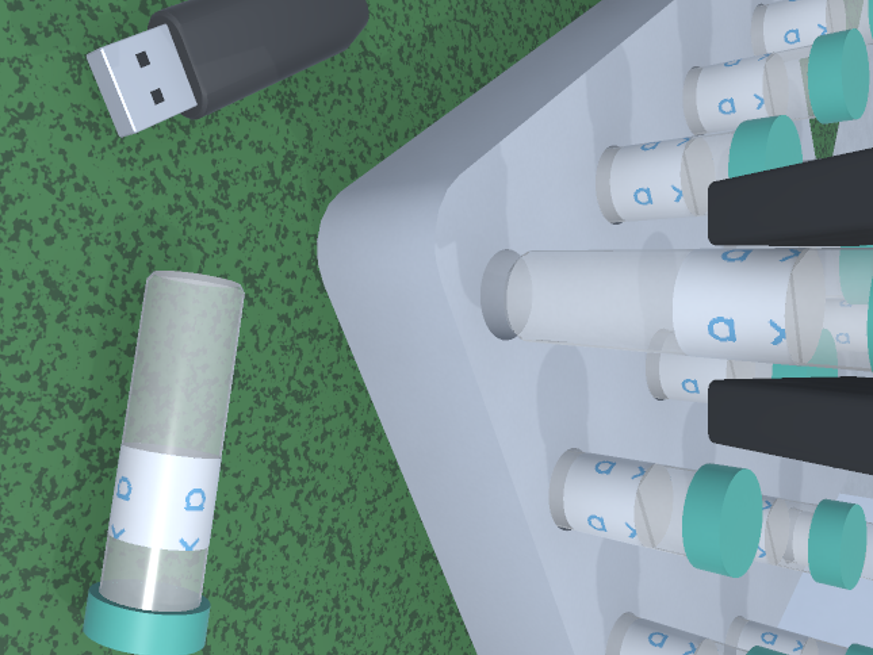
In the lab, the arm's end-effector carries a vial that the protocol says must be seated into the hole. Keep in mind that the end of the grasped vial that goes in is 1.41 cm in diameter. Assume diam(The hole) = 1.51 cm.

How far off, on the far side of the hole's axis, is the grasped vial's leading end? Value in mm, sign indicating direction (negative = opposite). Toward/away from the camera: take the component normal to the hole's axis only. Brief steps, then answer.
Tip at (526, 296), hole at (507, 294)
Gap along the axis ≈ 6.8 mm
Pushed straight in, it lands at (488, 296)
Its miss has a component of 18.6 px towards the camera
Scale that way ≈ 3.56 px/mm
Offset = 18.6 / 3.56 = 5.2 mm
Final answer: -5.2

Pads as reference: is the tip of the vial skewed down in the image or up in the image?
Up

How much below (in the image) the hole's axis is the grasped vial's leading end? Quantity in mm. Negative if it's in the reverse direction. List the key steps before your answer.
Tip at (526, 296), hole at (507, 294)
Gap along the axis ≈ 6.8 mm
Pushed straight in, it lands at (488, 296)
Its miss has a component of 1.2 px down in the image
Scale that way ≈ 6.11 px/mm
Offset = 1.2 / 6.11 = 0.2 mm
Final answer: 0.2

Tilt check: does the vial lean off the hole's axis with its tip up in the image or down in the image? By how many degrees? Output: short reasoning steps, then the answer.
Tip at (526, 296)
30 mm back along its center line: (742, 304)
If it were straight, that would be at (742, 296)
The difference has a component of 8.1 px down in the image
At about 7.91 px/mm, that's 8.1 / 7.91 = 1.0 mm
Its back end leans asin(1.0 / 30) = 2° that way, so its tip points up in the image
Final answer: Up, 2 degrees
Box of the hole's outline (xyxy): [480, 249, 532, 340]
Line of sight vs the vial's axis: 59 degrees
